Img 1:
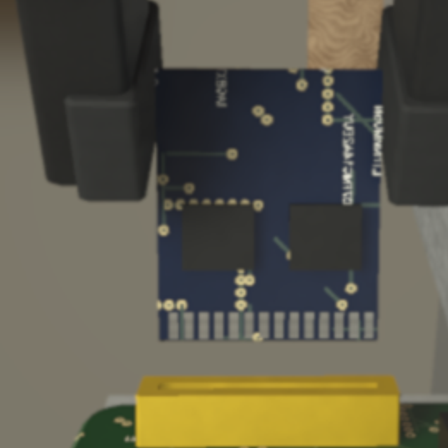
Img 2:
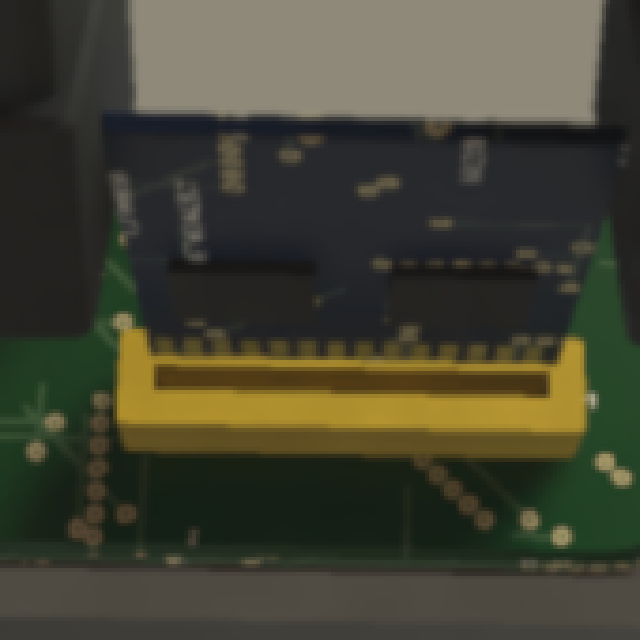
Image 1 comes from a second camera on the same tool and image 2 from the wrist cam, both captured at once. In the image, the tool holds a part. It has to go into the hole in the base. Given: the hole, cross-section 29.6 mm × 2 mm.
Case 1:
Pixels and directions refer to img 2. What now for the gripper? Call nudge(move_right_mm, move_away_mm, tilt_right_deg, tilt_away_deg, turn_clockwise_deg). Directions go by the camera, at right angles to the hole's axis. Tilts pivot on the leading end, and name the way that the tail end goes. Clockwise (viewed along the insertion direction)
nudge(-0.1, 0.0, 0, 0, 0)
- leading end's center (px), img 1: (268, 339)
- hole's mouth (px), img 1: (268, 385)
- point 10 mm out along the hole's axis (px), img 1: (269, 313)
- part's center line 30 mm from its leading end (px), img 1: (269, 116)
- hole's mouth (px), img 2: (352, 380)
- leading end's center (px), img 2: (354, 350)
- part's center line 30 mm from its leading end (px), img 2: (363, 175)
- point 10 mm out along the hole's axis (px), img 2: (354, 334)
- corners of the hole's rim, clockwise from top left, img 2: (154, 364), (549, 371), (549, 397), (153, 389)
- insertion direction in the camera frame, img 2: [-0.05, 0.39, 0.92]
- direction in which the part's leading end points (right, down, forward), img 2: [-0.05, 0.39, 0.92]
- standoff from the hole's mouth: 6 mm
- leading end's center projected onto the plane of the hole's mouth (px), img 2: (353, 380)
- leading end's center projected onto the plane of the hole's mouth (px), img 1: (268, 385)
